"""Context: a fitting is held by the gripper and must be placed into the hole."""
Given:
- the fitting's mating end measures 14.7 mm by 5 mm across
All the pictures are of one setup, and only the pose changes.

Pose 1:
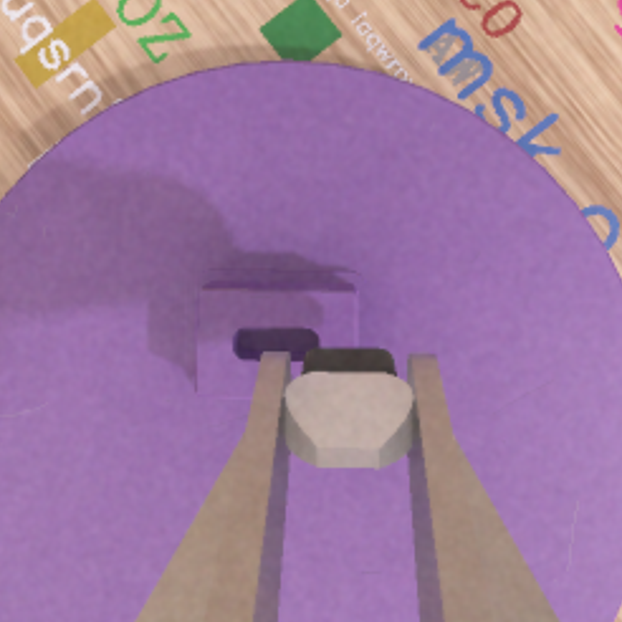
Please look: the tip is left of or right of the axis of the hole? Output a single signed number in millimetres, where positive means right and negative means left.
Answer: 13

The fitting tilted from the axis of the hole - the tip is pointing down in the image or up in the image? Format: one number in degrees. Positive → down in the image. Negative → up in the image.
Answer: -3

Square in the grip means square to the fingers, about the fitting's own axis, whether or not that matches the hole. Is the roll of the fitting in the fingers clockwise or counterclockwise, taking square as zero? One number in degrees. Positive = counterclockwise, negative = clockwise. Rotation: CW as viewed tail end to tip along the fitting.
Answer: 0

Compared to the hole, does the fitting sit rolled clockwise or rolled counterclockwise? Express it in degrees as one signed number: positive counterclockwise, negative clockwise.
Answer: 0

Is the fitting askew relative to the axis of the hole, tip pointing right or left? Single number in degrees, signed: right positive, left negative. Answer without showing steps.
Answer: 0

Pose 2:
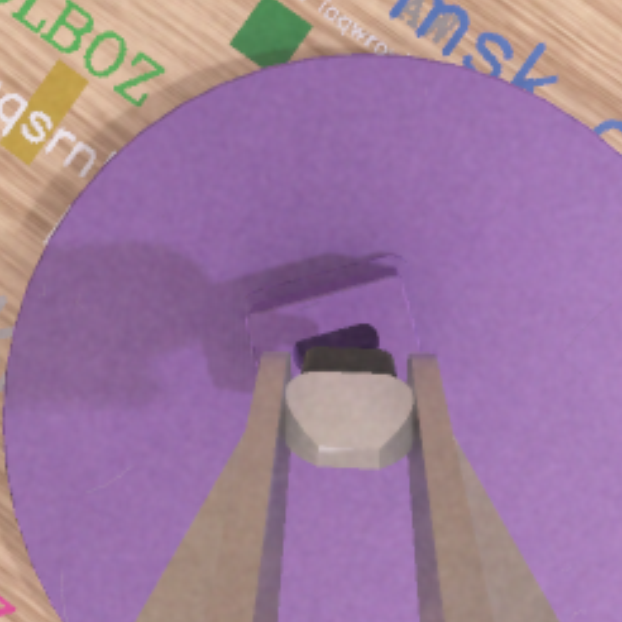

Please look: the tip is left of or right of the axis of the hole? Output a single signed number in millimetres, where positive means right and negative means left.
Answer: 2

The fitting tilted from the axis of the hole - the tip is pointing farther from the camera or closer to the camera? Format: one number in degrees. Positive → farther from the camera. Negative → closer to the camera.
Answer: 0

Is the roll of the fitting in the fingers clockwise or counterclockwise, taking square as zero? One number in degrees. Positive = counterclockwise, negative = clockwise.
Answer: -2

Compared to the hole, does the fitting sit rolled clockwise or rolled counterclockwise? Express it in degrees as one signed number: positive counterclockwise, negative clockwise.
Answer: -17

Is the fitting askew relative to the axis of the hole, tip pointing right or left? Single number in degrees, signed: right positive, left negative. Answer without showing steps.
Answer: 0

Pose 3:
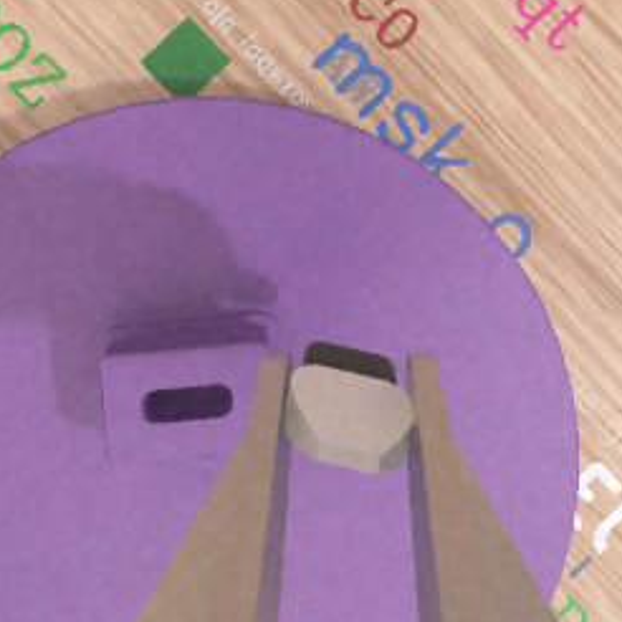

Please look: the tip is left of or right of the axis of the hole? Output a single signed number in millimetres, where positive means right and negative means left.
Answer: 26

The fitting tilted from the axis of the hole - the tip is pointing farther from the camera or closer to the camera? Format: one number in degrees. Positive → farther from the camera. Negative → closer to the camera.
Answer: 3

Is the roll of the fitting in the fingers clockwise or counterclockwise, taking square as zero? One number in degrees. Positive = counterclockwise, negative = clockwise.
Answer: -12

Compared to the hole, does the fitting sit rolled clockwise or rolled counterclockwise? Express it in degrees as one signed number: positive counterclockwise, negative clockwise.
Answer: -17

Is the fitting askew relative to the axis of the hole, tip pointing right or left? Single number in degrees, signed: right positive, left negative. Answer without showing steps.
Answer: 5

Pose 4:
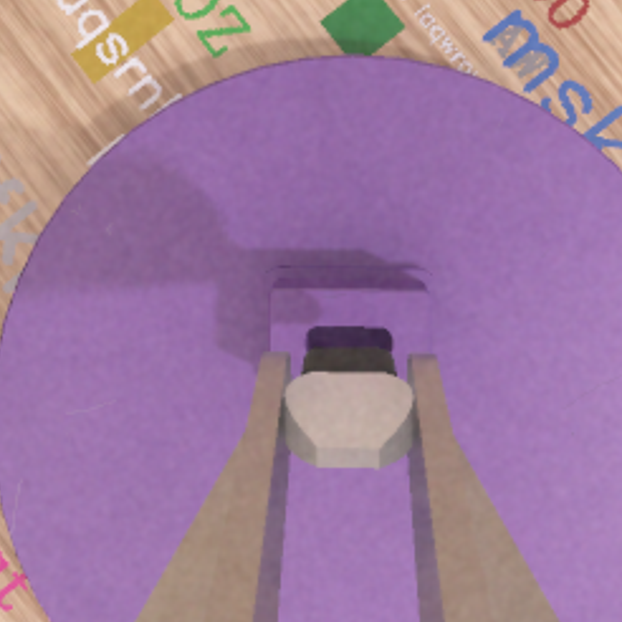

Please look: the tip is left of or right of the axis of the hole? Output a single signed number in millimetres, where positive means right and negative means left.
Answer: 0

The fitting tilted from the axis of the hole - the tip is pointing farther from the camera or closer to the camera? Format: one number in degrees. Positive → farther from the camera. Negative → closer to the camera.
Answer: 0

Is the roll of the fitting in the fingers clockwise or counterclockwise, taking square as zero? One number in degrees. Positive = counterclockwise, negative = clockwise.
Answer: 0

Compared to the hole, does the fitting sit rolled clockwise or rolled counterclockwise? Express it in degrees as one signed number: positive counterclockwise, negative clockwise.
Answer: 0

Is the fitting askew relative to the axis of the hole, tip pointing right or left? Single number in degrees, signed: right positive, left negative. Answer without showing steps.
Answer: 0

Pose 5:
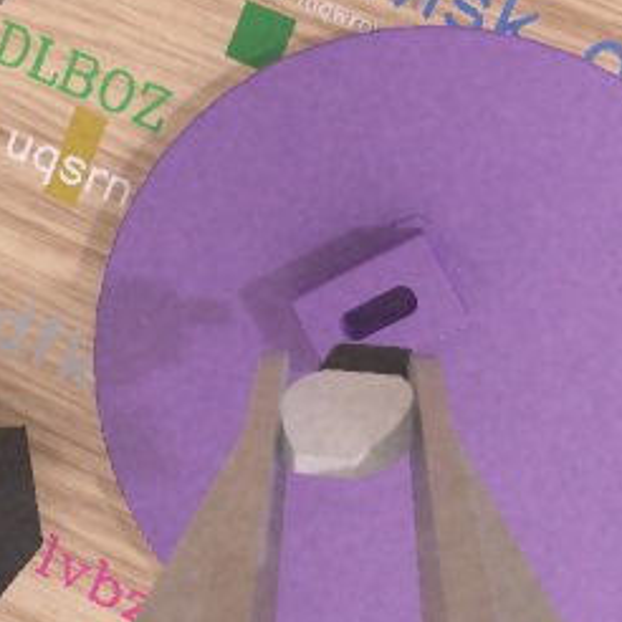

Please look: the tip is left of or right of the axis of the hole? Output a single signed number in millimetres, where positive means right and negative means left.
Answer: 1

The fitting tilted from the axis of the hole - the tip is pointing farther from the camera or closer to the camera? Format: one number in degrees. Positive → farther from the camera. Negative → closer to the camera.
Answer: -1

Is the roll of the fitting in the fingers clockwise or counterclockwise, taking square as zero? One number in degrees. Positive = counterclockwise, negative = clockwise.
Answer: 0

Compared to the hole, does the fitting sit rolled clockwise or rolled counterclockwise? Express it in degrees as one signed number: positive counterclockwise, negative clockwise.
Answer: -29

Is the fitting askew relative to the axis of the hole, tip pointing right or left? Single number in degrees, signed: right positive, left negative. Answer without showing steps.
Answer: 6

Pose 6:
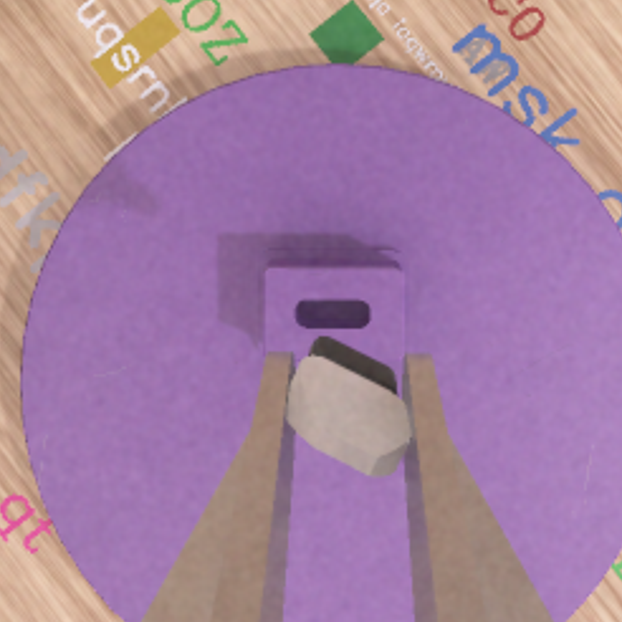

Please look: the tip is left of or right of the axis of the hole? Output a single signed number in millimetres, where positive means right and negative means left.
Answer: 4

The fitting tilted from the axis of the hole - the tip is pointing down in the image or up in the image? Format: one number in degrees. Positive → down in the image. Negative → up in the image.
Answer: 1

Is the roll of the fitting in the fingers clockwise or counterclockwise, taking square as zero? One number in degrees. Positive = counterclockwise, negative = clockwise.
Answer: -25

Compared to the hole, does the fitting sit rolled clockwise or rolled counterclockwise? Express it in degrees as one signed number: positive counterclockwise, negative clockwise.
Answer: -25

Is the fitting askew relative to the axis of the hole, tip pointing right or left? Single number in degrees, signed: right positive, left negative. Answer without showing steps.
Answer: 2

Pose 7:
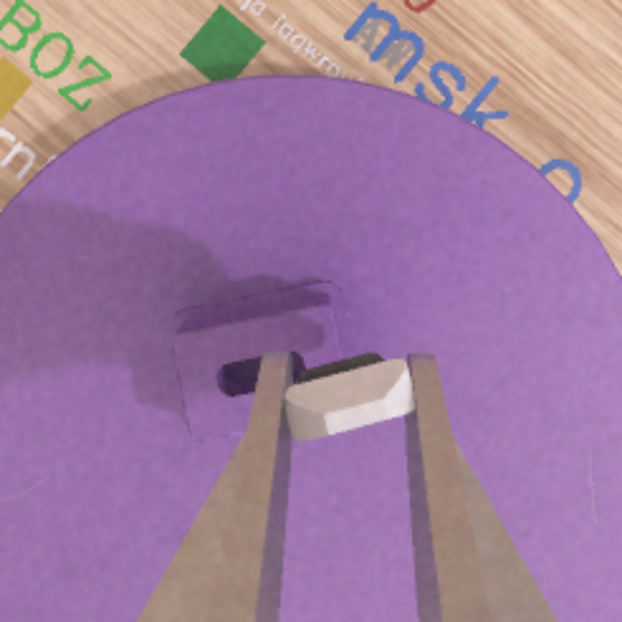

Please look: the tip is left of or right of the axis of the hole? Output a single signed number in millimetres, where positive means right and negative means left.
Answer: 13

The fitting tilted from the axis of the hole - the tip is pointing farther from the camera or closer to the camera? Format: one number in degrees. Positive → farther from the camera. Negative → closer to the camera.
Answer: 12

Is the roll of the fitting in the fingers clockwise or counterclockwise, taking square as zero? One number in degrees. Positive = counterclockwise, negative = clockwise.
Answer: 15

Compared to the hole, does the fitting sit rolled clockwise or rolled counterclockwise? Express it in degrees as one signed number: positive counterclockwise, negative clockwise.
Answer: 2

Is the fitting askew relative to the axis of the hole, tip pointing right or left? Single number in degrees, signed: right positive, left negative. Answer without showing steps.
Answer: -1

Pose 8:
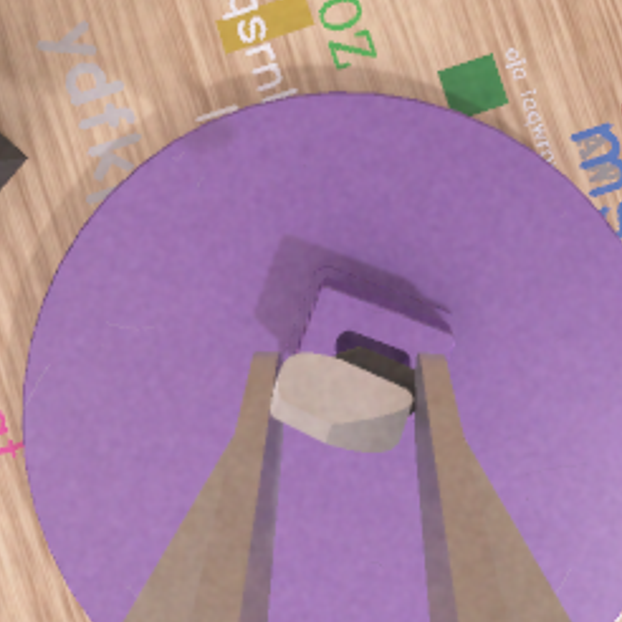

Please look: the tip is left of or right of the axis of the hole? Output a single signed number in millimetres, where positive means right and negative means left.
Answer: 3

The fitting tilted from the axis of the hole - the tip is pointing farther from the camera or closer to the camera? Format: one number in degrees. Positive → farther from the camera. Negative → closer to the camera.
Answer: 11

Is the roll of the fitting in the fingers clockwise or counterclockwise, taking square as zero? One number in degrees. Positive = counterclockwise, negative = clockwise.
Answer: -19

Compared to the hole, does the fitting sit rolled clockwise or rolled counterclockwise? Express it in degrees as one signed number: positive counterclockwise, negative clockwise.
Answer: 3

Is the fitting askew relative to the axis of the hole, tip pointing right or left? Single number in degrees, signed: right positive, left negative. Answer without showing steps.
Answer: 19
